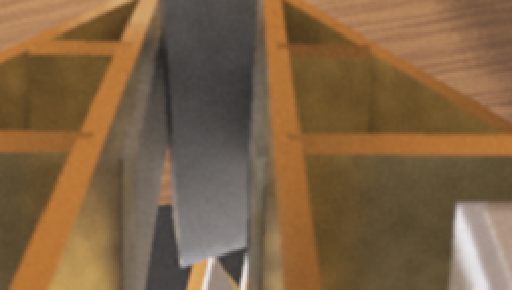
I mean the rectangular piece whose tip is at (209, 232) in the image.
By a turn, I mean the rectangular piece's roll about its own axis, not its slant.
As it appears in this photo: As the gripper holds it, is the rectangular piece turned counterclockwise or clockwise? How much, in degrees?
counterclockwise, 15.7°

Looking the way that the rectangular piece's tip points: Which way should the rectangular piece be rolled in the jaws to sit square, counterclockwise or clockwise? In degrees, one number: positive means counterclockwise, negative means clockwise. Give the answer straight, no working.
-15.7

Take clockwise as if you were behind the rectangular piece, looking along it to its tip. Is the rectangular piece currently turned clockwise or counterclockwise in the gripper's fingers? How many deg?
counterclockwise, 15.7°

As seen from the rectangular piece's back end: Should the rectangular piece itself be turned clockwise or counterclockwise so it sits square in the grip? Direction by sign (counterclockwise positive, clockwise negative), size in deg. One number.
-15.7
